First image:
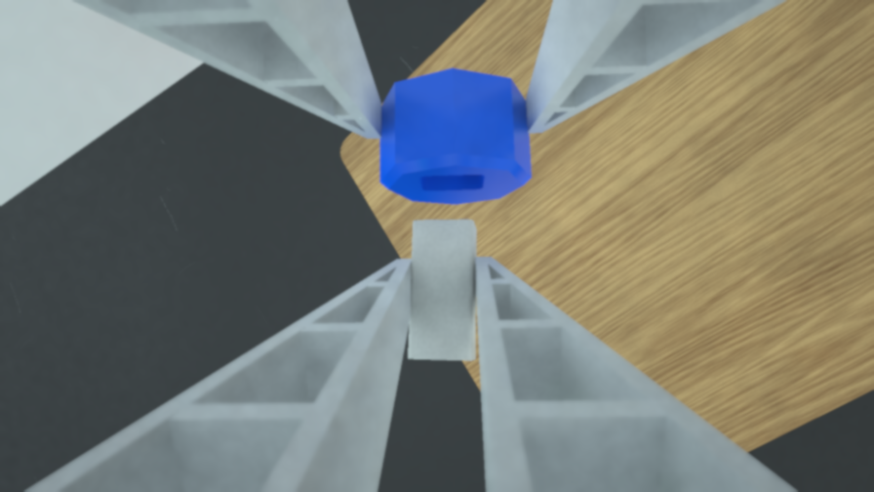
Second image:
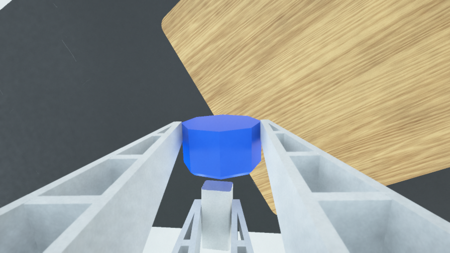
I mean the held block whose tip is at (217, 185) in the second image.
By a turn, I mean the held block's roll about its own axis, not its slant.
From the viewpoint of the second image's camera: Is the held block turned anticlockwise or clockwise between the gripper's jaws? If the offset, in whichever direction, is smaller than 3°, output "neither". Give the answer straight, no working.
Clockwise

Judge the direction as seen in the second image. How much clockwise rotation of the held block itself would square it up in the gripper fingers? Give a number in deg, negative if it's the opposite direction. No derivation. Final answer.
-5

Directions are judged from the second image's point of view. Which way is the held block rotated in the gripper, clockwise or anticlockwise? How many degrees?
Clockwise, 5°
